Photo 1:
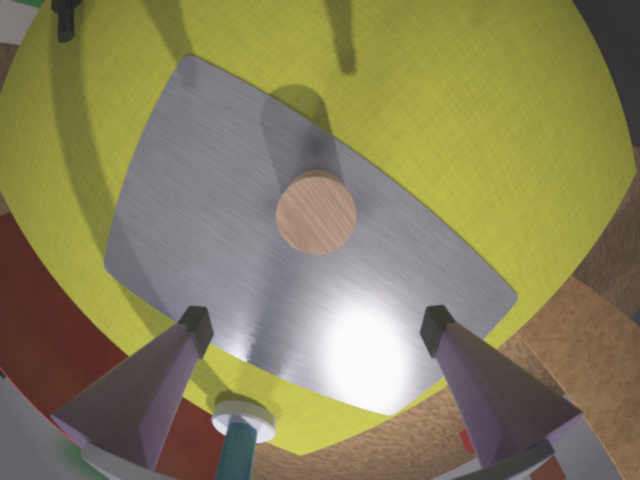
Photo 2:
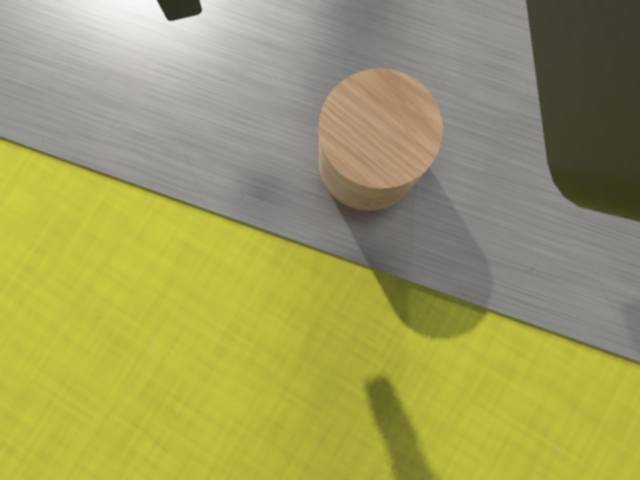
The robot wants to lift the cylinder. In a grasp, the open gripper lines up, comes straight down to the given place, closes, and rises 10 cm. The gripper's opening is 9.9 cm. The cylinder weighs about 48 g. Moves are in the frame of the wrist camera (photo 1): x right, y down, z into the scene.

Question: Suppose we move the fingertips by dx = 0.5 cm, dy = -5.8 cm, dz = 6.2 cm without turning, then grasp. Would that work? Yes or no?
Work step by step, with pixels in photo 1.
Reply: Open fingertips: (252, 210) and (396, 211)
Their height above the table: 2.3 cm
Way in: clear.
The fingers overlap it by 2.4 cm from their tips.
Width at the pads: 4.5 cm
Once gripped, the pads press on it head-on.
Weight: about 48 g
Center of mass: (316, 208), 0.2 cm horizontally from the middle of where it's gripped
The pads can hold that.
Answer: Yes

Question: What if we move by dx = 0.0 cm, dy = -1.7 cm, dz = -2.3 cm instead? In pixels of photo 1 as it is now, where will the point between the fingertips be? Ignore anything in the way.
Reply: (315, 300)

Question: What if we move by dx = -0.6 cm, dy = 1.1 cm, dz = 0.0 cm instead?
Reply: (304, 347)
